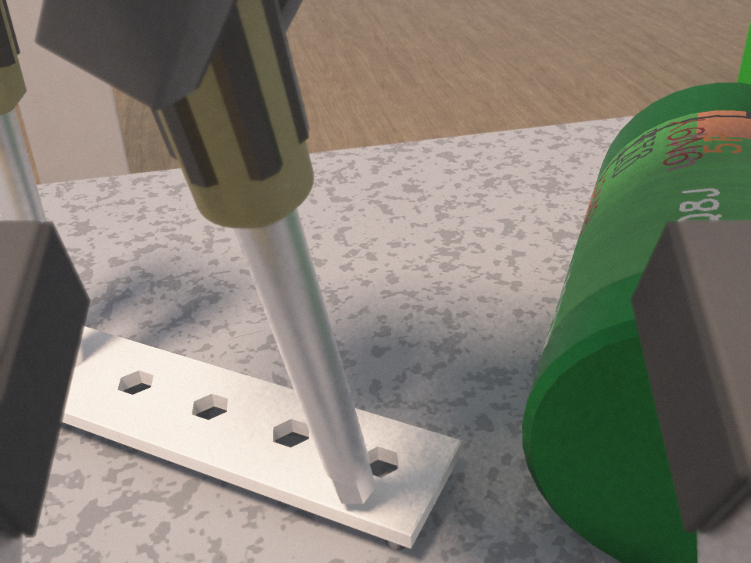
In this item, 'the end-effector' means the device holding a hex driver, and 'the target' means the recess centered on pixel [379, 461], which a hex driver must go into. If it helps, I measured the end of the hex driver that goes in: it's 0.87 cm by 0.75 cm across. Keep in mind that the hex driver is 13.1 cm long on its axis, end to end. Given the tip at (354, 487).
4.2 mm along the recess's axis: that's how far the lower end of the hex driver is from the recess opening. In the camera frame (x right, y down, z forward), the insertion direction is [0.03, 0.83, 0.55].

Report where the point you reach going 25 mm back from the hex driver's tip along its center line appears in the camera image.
(331, 418)
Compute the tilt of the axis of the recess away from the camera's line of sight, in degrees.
44
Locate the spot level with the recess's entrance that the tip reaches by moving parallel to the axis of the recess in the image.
(355, 502)
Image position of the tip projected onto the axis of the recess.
(378, 447)
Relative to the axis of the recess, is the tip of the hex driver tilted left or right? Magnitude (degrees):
7 degrees right
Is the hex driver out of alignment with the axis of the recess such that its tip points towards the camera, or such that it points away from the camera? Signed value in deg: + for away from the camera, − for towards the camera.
14
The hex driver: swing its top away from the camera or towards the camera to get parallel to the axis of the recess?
away
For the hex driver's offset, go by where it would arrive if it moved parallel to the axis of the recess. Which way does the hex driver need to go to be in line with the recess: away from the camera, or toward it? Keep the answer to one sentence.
It needs to go away from the camera.
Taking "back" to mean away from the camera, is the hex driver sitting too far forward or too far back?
too far forward
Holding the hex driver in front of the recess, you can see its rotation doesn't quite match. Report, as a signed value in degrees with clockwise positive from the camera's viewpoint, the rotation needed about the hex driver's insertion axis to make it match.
+18 degrees
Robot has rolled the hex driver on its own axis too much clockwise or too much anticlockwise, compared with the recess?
anticlockwise
